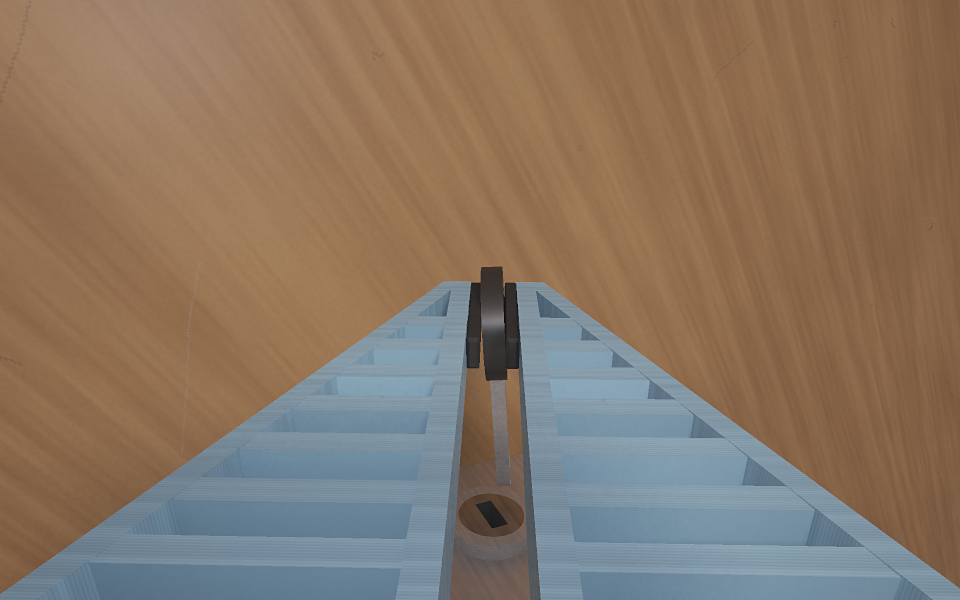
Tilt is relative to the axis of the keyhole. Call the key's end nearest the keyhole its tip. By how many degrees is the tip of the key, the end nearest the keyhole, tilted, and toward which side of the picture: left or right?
5° to the right
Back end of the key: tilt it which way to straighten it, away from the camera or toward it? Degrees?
Away from the camera, 8°
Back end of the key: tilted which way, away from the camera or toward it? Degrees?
Toward the camera, 8°
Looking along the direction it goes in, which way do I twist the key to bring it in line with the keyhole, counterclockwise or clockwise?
Twist it 26° counterclockwise.
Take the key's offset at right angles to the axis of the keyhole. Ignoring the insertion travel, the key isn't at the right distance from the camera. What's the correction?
Bring it closer to the camera.
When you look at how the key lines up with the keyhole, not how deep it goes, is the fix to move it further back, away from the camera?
No
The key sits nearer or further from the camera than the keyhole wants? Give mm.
Further, 5 mm.
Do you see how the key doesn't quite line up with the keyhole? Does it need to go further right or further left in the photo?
It needs to go further left.
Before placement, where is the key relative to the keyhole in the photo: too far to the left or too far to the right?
It's too far to the right.
